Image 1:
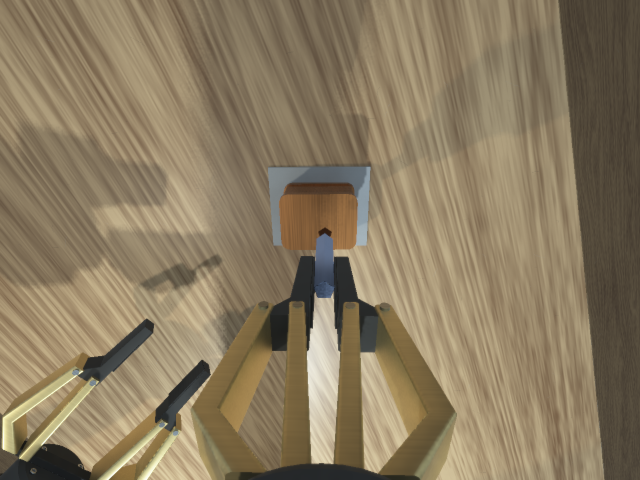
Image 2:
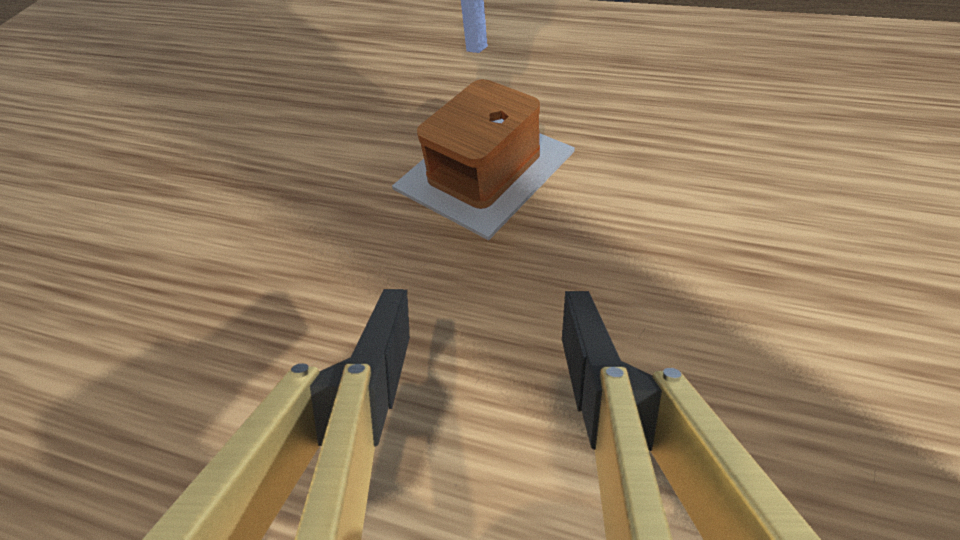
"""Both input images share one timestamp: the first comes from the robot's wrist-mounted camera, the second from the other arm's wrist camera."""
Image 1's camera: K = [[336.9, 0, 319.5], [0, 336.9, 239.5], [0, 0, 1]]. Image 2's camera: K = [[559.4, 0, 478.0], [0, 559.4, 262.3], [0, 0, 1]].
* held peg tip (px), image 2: (476,47)
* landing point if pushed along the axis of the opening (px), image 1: (324,221)
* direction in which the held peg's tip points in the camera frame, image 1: [0.02, -0.40, 0.92]
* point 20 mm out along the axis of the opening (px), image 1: (325,243)
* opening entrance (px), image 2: (498,116)
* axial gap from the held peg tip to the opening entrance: 41 mm
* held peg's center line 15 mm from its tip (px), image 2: (473,20)
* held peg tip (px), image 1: (324,240)
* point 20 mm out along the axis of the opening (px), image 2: (495,87)
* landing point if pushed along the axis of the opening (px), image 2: (482,110)
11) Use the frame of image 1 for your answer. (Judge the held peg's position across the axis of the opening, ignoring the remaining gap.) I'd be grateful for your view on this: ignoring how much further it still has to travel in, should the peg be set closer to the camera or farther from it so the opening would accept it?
farther
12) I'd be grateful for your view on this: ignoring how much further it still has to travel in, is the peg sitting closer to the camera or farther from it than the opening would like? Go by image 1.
closer
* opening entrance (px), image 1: (325,234)
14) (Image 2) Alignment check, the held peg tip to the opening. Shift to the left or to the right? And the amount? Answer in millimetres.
9 mm right
